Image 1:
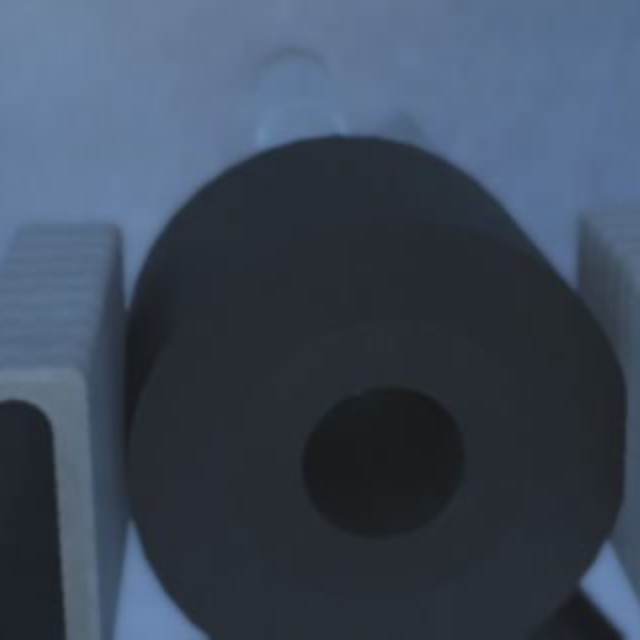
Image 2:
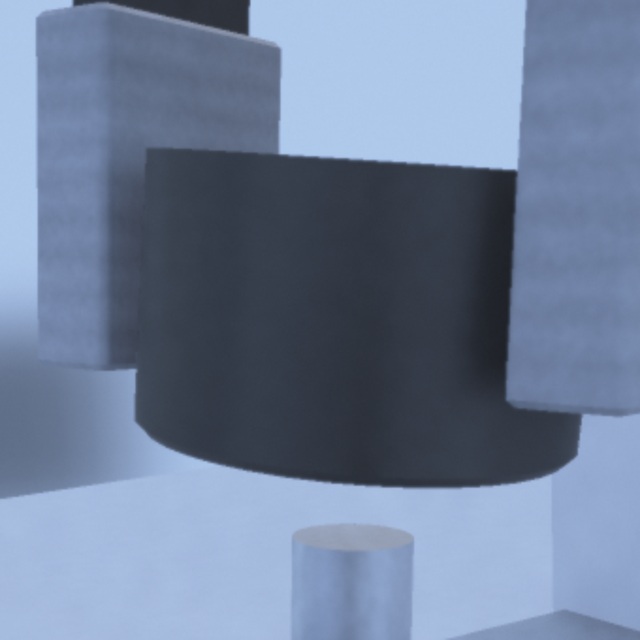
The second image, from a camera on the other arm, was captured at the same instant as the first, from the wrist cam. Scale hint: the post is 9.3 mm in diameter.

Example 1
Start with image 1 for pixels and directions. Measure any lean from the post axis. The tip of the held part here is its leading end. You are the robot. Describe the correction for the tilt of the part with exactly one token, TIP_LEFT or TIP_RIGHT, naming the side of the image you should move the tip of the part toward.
TIP_RIGHT
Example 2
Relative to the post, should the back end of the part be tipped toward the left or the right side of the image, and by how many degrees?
Toward the left side, 5 degrees
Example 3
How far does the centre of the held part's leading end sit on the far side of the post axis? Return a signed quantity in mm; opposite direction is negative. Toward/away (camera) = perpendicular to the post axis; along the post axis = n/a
0.2
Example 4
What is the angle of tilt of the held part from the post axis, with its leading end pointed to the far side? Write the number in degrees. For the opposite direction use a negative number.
-1
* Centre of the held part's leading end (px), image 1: [335, 334]
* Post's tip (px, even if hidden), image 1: [329, 294]
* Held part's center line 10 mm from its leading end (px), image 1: [357, 392]
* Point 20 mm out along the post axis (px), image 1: [349, 406]
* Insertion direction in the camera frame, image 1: [-0.02, -0.22, 0.98]
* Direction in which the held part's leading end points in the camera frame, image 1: [-0.10, -0.22, 0.97]
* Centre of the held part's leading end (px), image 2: [352, 437]
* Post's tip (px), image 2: [352, 536]
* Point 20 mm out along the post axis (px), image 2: [357, 269]
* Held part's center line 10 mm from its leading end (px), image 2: [364, 303]
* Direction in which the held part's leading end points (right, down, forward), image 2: [-0.06, 0.97, 0.23]
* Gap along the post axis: 7.6 mm
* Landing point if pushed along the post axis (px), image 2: [351, 536]
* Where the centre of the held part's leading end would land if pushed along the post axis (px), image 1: [329, 296]
